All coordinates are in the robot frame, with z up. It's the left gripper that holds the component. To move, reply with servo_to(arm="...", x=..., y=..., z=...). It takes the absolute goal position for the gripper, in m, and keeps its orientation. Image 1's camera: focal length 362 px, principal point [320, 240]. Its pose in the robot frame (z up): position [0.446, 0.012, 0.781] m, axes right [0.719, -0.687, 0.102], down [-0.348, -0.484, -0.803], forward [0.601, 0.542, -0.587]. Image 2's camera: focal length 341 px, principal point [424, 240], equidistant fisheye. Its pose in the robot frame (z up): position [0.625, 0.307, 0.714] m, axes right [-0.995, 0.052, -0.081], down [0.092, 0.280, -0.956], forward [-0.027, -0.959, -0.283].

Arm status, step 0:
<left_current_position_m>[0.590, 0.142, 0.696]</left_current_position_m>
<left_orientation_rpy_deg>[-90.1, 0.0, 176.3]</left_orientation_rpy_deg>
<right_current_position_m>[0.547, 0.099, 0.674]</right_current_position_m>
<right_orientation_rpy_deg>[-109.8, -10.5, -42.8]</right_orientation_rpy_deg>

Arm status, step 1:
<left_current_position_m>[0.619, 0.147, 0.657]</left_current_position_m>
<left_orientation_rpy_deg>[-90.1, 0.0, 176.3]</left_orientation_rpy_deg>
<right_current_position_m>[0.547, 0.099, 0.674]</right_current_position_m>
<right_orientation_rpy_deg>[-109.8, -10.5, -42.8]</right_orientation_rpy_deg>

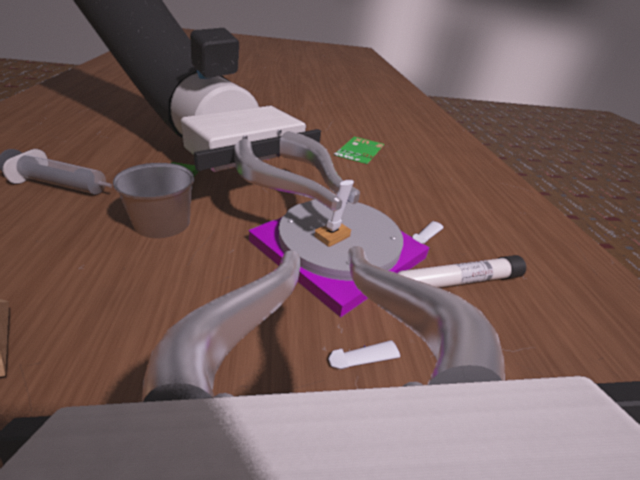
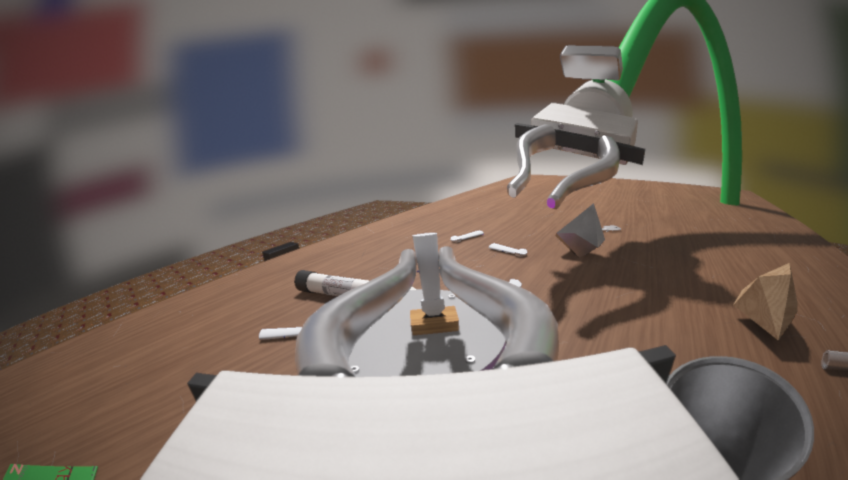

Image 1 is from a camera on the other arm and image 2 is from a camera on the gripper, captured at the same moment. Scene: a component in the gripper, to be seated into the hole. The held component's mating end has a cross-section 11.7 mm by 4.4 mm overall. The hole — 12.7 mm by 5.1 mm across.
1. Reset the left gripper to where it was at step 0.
servo_to(arm="left", x=0.590, y=0.142, z=0.696)
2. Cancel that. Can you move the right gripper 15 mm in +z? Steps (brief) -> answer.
Now at [0.547, 0.099, 0.674]
Move by [0.000, 0.000, 0.015]
x: 0.547 + 0.000 = 0.547
y: 0.099 + 0.000 = 0.099
z: 0.674 + 0.015 = 0.689
Answer: servo_to(arm="right", x=0.547, y=0.099, z=0.689)
